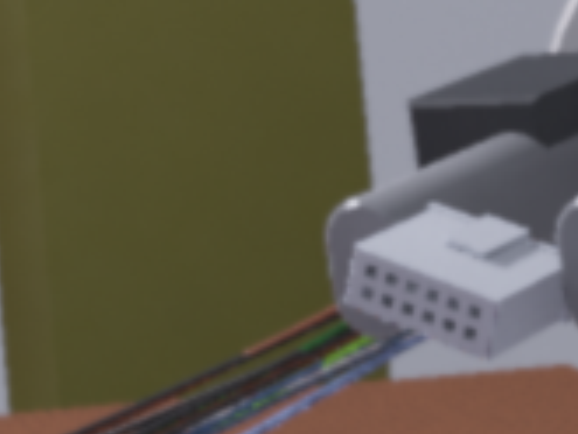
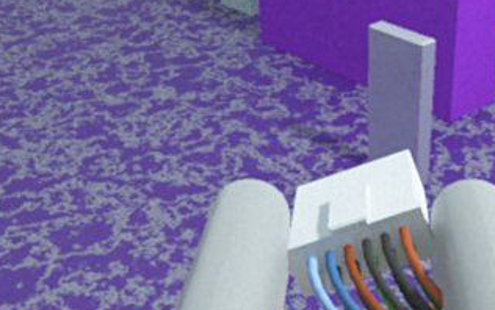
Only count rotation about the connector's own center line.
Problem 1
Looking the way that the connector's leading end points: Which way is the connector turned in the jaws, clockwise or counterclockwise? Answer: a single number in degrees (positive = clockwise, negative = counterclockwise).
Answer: -20
